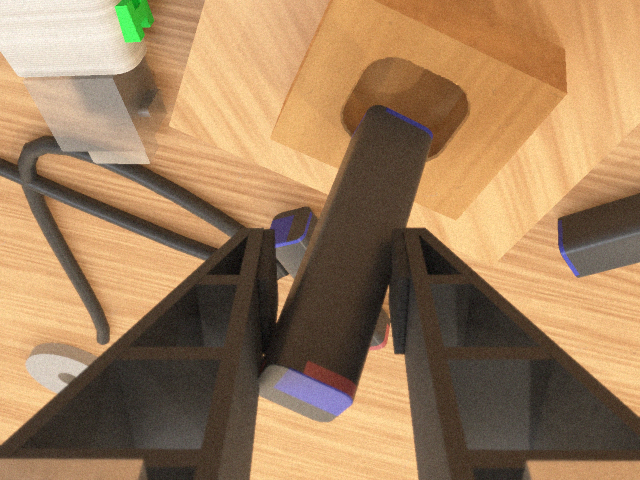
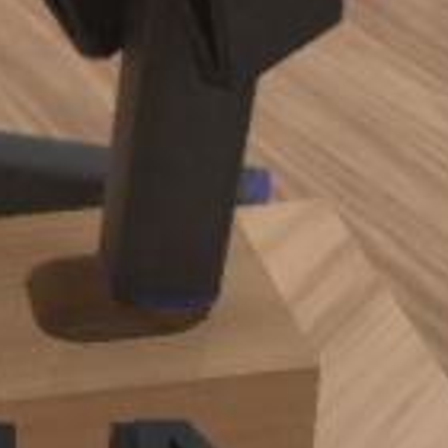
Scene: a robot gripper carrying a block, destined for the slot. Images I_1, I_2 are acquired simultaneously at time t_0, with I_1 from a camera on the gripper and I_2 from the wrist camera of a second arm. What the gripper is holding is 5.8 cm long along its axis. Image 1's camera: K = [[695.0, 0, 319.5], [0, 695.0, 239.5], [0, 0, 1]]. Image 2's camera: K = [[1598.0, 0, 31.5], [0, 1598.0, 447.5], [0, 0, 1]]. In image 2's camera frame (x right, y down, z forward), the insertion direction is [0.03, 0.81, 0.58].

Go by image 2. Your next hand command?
Swing the block's rear end 6 degrees left and 3 degrees away from the camera, pivoting on its tip. Shift the block 5.4 mm left. Then push it straight in.
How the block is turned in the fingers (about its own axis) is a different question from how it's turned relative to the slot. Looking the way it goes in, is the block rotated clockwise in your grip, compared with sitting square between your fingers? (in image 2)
Yes
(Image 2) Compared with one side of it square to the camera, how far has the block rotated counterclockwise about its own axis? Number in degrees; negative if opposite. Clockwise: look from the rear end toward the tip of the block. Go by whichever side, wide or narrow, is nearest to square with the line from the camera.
18
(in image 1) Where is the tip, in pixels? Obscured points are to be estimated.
(391, 138)
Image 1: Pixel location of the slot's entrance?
(403, 113)
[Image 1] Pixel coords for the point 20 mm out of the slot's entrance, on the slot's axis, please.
(389, 183)
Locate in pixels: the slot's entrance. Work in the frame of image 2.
(114, 293)
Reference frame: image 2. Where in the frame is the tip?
(157, 277)
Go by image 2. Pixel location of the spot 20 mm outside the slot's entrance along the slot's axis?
(114, 149)
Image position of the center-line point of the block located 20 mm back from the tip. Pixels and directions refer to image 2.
(178, 136)
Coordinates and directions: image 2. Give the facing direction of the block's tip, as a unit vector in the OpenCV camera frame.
[-0.08, 0.78, 0.63]
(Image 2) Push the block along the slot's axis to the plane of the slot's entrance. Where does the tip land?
(157, 287)
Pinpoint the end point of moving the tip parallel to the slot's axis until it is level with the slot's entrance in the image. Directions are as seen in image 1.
(392, 133)
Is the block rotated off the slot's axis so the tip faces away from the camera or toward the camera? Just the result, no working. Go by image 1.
toward
